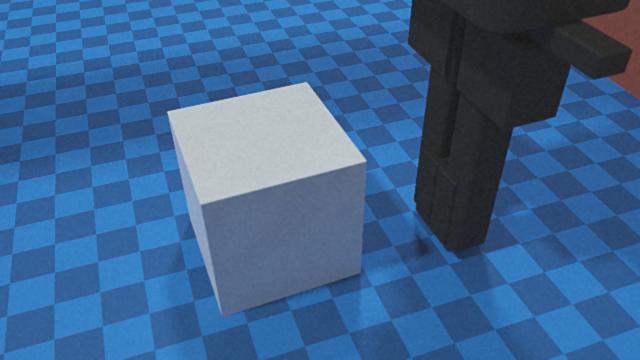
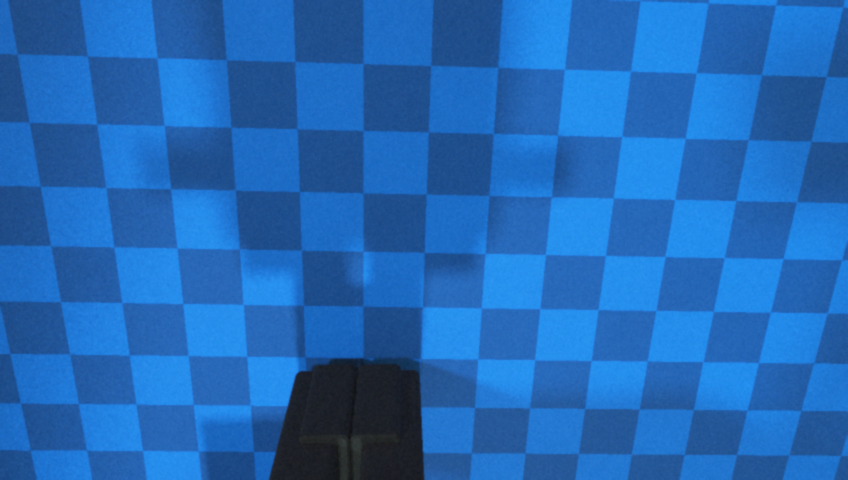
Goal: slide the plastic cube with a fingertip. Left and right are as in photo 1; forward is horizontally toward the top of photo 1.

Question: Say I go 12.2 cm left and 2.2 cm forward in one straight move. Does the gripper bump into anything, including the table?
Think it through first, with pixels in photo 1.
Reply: Path of the gripper's tip: (447, 220) to (119, 183)
Height above the table: 0.4 cm to 0.4 cm
After 3.4 cm, a finger hits the plastic cube at (341, 171).
Answer: Yes
